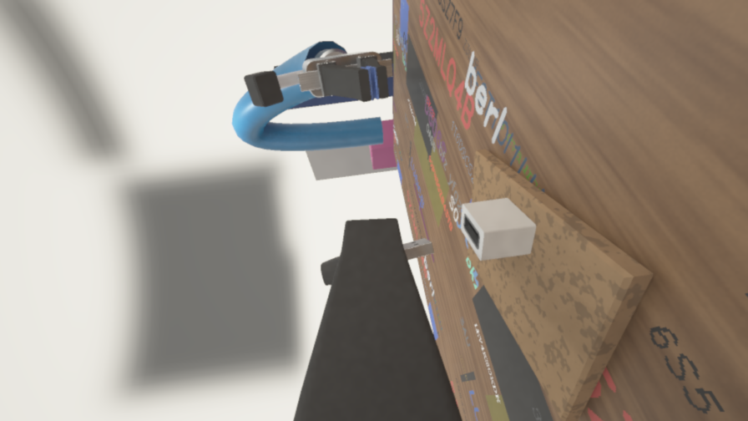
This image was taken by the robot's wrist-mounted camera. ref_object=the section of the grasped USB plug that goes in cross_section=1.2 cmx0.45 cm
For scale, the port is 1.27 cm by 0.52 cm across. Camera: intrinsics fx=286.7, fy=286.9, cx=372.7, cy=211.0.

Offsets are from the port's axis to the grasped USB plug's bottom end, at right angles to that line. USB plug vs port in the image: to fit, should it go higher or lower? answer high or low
high
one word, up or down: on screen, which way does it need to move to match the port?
up
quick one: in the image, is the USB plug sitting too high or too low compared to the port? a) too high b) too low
b
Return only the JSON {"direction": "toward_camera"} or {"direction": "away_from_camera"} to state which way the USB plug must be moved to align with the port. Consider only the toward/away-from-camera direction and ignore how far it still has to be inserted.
{"direction": "toward_camera"}
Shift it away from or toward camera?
Toward
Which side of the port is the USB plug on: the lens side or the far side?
the far side
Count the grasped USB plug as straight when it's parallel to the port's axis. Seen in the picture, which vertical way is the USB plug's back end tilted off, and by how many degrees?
Down, 7°
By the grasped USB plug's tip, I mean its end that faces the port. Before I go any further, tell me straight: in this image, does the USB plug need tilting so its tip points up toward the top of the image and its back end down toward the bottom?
No
